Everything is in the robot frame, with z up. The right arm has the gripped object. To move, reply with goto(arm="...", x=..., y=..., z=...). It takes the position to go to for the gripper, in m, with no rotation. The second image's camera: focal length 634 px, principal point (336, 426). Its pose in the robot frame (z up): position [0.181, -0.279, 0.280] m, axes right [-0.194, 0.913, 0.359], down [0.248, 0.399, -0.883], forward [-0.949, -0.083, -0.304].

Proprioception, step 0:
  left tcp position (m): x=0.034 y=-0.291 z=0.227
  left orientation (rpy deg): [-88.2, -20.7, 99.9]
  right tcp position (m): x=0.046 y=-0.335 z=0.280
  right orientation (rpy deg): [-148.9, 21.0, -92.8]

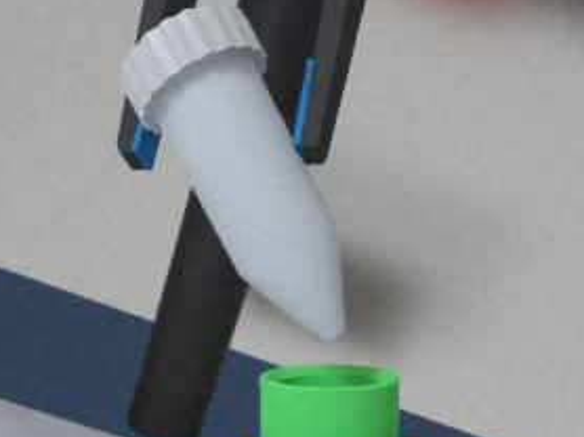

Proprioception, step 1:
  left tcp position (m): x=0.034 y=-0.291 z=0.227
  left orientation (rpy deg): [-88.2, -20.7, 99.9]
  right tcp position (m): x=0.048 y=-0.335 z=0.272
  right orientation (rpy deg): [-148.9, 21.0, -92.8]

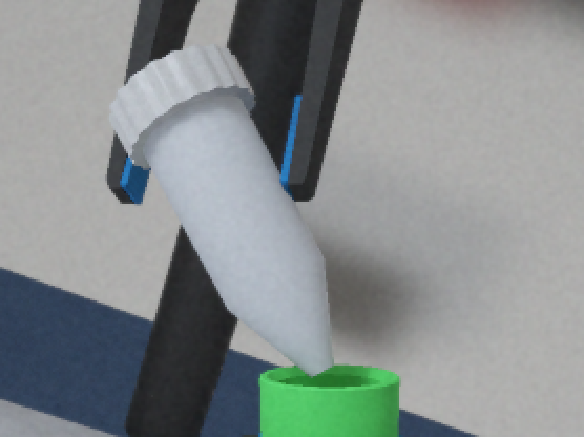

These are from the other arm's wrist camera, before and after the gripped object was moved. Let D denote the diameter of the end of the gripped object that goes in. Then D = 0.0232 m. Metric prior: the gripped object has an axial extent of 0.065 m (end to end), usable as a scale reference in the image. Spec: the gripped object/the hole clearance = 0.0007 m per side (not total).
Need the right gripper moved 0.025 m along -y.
goto(arm="right", x=0.048, y=-0.360, z=0.272)
